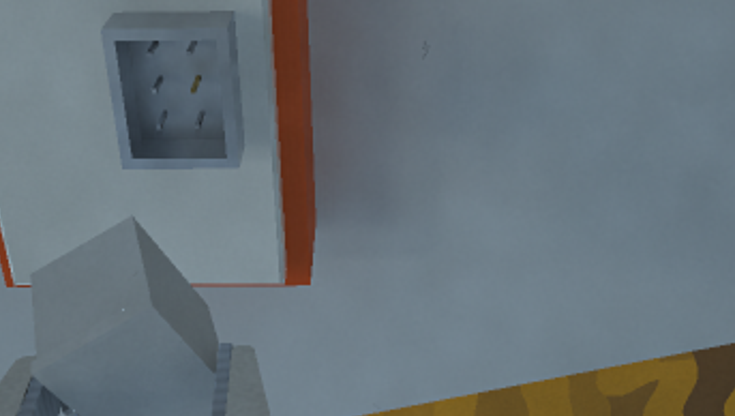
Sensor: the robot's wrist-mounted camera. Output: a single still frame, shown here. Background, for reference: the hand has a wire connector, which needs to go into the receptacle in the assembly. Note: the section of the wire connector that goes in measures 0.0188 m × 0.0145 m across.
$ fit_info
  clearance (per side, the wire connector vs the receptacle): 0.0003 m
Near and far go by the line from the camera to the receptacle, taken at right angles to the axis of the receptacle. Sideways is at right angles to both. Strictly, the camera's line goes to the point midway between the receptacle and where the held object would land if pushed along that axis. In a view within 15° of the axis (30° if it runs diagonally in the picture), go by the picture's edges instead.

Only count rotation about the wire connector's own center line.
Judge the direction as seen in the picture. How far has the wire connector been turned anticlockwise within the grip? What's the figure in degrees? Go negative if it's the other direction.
24
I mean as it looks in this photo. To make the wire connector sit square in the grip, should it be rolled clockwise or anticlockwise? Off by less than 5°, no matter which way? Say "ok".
Clockwise
